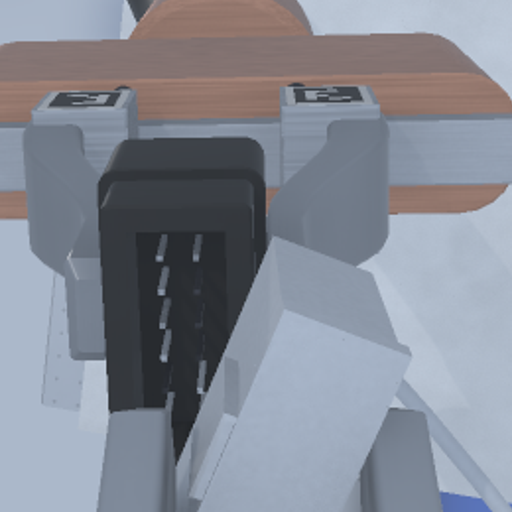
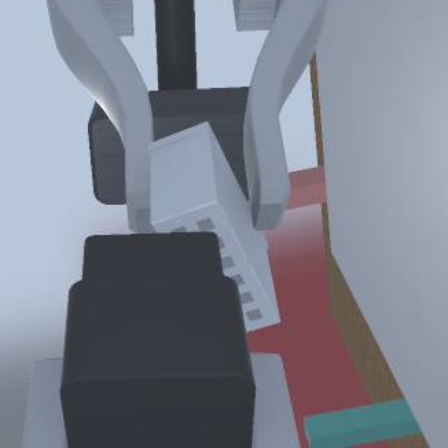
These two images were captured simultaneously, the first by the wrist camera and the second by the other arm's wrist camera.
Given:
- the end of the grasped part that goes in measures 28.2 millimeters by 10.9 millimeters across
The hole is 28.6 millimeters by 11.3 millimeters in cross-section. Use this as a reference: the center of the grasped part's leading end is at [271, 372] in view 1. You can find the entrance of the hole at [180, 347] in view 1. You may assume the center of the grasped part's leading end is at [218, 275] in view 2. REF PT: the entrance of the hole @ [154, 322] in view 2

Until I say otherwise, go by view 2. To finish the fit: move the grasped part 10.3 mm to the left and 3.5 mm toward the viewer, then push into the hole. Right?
Not yet. Twist the grasped part 22.8° anticlockwise, as seen from its back end. Then make that move, and slide it straight in.

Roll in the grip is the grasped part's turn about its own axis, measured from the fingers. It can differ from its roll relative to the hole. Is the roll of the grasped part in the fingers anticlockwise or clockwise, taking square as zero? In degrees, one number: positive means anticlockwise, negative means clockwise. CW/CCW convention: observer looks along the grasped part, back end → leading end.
-22.8

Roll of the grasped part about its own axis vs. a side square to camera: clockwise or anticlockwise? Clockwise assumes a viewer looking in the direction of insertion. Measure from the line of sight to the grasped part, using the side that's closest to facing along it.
clockwise
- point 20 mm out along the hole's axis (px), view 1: [165, 440]
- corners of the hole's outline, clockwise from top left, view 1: [126, 232], [225, 231], [231, 458], [137, 458]
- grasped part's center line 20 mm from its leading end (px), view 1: [280, 477]
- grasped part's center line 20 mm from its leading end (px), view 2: [210, 198]
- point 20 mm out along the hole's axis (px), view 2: [150, 229]
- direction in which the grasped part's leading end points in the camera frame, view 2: [-0.04, 0.54, -0.84]
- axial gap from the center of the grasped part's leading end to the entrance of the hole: 11.7 mm
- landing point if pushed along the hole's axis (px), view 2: [226, 333]
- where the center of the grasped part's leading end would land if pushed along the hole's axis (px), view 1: [269, 324]
